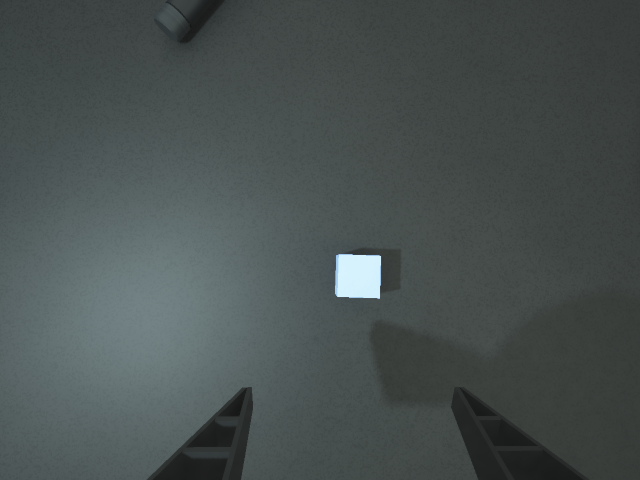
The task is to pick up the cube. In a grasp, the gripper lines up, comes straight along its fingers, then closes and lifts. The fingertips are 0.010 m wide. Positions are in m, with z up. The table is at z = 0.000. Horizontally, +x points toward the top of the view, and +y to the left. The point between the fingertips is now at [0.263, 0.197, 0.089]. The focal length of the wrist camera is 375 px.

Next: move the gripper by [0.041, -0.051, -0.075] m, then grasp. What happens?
A finger hits the cube on the way in.

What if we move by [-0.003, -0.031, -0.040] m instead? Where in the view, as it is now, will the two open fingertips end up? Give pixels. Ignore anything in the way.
[331, 374] and [486, 374]

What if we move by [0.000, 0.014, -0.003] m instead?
[215, 395] and [413, 394]
